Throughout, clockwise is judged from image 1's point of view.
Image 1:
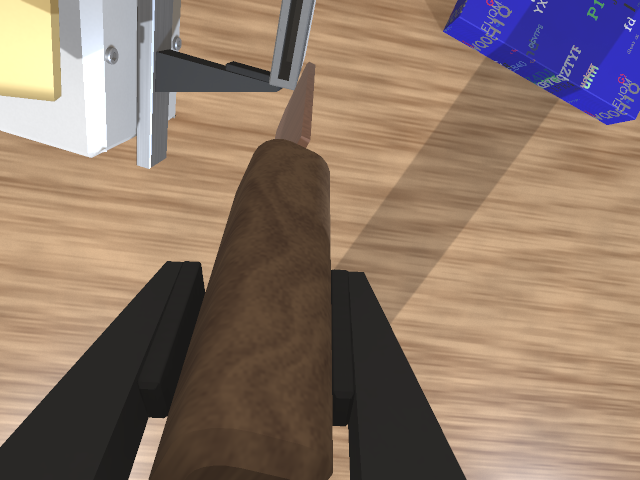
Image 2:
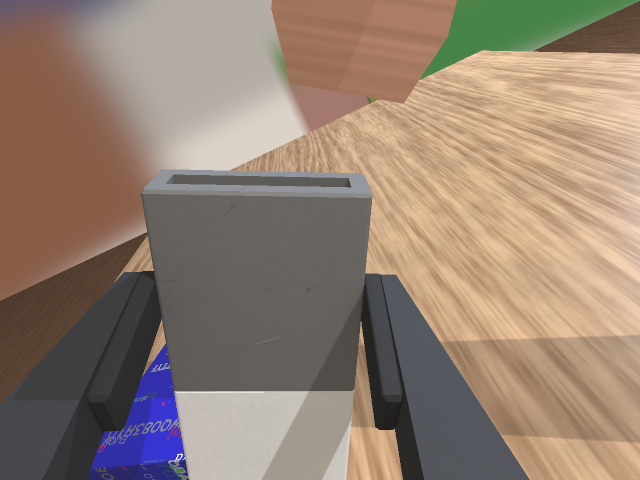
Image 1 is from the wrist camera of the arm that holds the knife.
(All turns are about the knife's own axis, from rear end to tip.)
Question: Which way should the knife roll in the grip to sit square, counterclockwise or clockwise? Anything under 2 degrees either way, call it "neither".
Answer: Counterclockwise
